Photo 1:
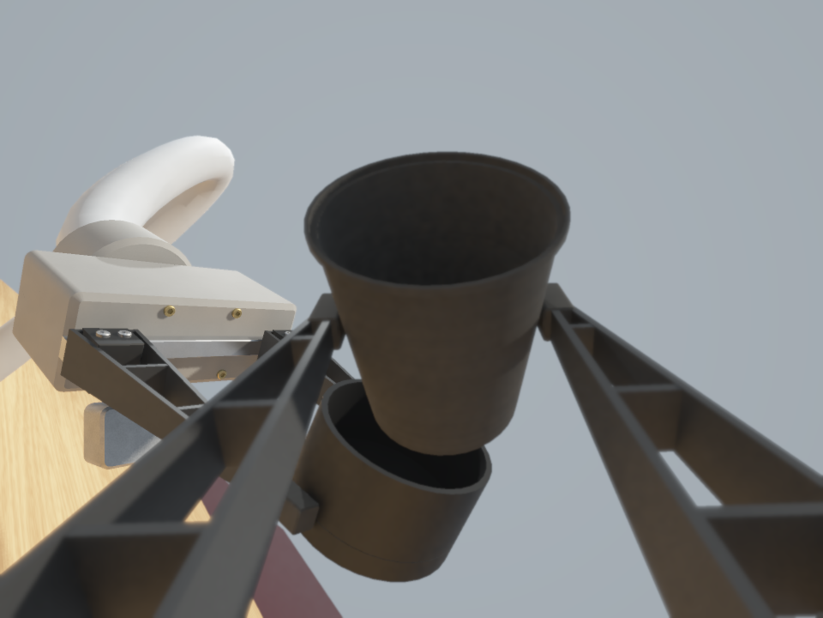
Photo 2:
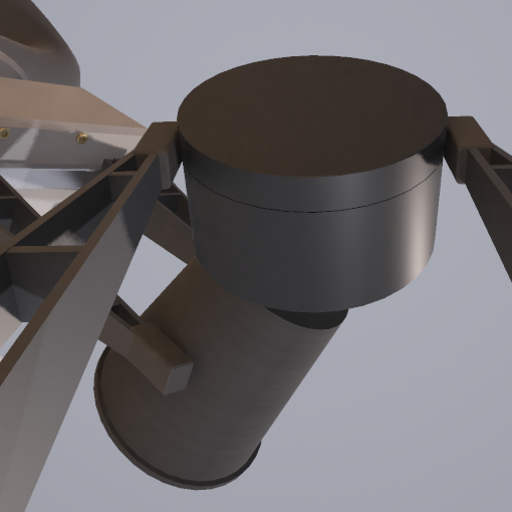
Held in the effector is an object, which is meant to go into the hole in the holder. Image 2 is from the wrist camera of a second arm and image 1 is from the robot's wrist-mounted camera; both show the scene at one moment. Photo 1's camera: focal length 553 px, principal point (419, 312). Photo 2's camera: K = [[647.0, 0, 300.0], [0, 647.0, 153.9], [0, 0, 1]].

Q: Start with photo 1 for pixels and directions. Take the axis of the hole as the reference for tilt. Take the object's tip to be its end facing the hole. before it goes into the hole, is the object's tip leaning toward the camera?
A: no

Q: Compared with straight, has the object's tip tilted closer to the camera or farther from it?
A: Farther from the camera.

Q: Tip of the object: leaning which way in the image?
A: Right

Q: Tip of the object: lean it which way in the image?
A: Left

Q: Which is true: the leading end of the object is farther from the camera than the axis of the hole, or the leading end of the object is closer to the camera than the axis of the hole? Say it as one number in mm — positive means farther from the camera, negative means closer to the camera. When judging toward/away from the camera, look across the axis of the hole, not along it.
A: -11.7

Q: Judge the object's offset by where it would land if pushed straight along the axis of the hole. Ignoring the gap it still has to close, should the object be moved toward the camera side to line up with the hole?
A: No
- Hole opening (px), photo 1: (408, 429)
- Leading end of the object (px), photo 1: (443, 393)
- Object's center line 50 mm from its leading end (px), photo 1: (437, 252)
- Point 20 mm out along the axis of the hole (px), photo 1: (433, 378)
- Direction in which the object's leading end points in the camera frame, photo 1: [0.06, 0.76, 0.65]
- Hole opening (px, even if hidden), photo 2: (313, 227)
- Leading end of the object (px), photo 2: (286, 267)
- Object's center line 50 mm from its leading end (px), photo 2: (199, 376)
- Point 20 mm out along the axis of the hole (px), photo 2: (314, 287)
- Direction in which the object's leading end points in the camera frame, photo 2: [0.55, -0.74, -0.38]
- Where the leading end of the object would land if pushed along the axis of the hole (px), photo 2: (283, 204)
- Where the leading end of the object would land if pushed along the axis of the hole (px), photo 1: (414, 452)
